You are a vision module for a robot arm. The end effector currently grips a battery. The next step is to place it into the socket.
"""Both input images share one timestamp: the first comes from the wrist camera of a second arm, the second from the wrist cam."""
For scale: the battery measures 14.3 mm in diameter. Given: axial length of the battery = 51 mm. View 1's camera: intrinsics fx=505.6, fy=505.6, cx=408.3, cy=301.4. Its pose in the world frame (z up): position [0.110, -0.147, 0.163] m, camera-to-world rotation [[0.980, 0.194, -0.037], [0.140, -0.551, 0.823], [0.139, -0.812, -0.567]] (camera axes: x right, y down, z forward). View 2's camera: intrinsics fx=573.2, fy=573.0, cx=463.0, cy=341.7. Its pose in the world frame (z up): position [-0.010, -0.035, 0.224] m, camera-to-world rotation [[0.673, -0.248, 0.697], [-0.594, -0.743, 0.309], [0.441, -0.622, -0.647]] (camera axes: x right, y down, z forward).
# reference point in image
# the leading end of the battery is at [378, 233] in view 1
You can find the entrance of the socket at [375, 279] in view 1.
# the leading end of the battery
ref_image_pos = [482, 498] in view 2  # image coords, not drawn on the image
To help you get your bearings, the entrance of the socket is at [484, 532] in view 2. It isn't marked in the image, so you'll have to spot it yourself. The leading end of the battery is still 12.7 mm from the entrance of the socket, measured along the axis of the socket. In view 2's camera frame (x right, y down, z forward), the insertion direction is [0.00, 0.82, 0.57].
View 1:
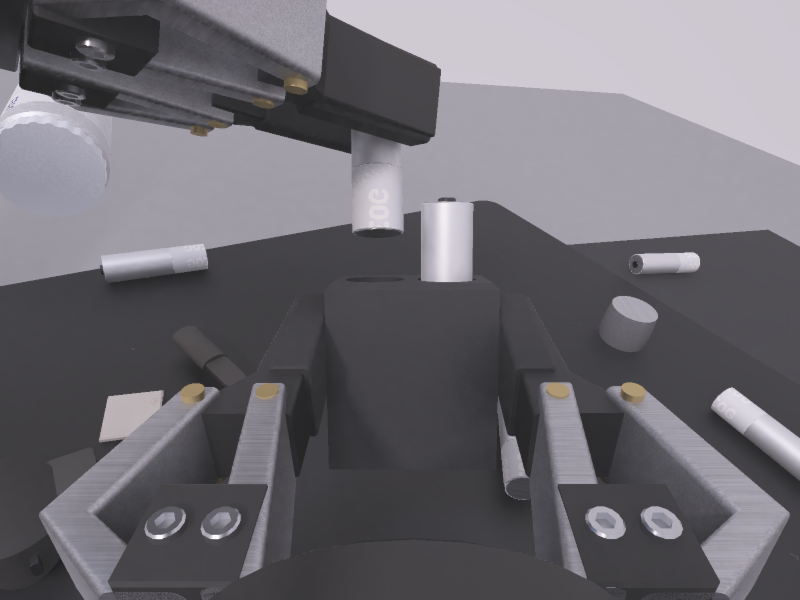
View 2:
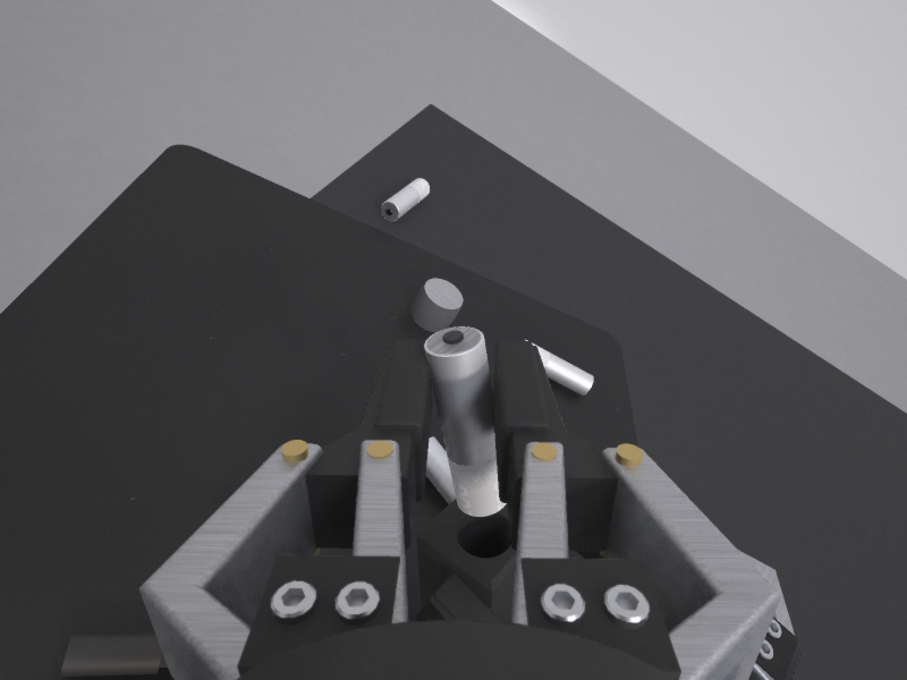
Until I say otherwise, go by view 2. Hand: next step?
Tilt the battery's rear end 9 degrees to the right and 6 degrees toward the viewer, pivoting on its tip. Move the battery 0.9 mm to the right and 1.7 mm toward the viewer. Then guide it straight in.
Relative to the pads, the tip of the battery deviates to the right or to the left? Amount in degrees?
9 degrees right
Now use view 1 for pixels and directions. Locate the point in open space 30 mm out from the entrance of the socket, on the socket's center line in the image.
[373, 169]
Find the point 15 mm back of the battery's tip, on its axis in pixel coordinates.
[377, 180]
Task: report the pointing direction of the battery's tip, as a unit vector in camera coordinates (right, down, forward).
[0.02, 1.00, -0.06]
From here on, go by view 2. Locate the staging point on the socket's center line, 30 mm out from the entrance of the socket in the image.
[487, 458]
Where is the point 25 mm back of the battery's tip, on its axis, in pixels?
[469, 425]
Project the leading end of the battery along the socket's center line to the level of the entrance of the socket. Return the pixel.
[481, 527]
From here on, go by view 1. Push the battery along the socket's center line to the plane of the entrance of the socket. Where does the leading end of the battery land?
[378, 278]
